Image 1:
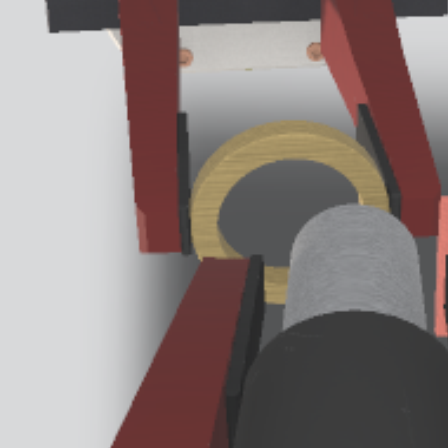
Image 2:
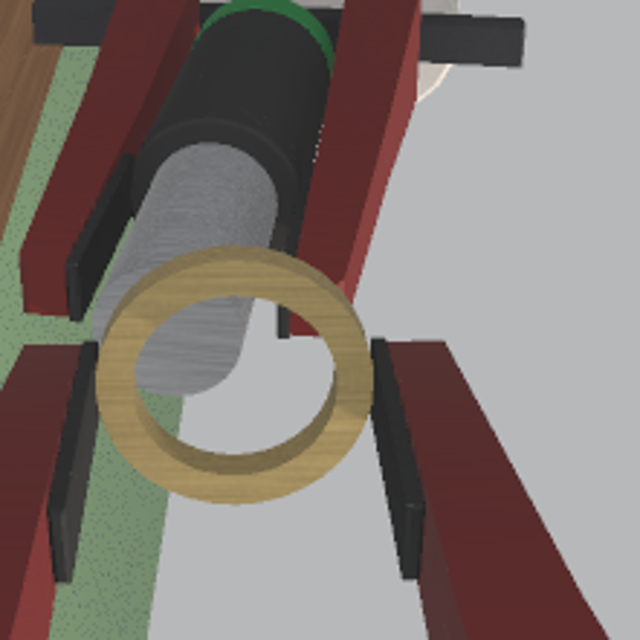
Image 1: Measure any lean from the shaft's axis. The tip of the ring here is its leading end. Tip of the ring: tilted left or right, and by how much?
Right by 9.8°
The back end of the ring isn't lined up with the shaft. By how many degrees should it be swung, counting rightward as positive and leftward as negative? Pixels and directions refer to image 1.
+9.8°
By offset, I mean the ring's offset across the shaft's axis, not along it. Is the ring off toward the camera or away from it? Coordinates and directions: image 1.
toward
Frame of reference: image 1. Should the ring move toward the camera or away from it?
away
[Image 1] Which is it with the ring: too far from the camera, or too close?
Too close to the camera, 1.2 mm.
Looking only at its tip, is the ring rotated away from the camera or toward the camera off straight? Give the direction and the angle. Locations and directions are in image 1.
Away from the camera, 6.2°
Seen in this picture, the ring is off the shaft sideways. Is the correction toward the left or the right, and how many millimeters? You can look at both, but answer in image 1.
Toward the right, 10.0 mm
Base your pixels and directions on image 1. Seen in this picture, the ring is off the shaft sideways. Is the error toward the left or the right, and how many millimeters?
Toward the left, 10.0 mm
